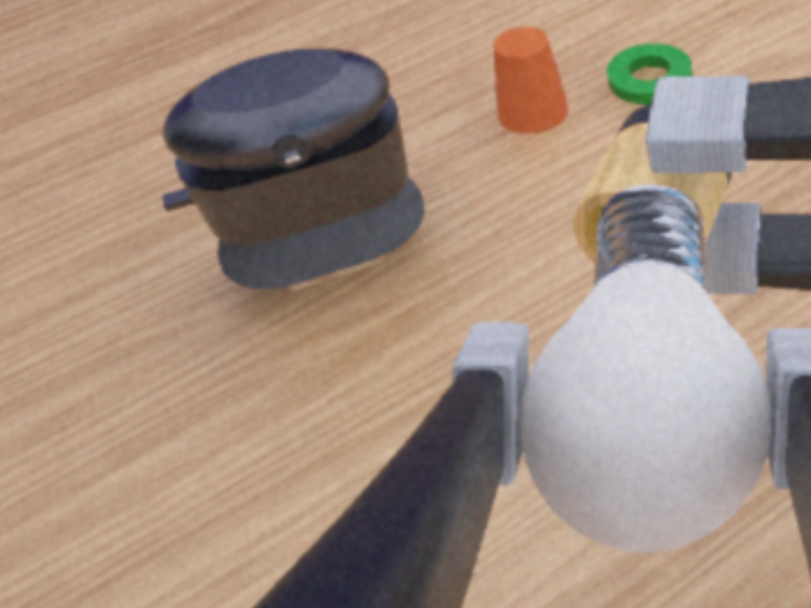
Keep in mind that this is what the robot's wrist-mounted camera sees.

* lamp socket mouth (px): [634, 241]
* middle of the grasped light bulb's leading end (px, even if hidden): [651, 220]
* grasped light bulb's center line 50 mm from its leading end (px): [644, 505]
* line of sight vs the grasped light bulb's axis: 46 degrees
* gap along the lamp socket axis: 0.36 cm
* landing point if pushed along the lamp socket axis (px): [658, 205]
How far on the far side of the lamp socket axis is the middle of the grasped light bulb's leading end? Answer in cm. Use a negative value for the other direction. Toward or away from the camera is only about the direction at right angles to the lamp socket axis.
-1.05
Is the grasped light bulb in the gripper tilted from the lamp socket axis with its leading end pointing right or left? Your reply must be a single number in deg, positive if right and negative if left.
-16
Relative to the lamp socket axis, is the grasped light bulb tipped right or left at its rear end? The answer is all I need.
right
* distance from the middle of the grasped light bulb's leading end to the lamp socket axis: 1.06 cm
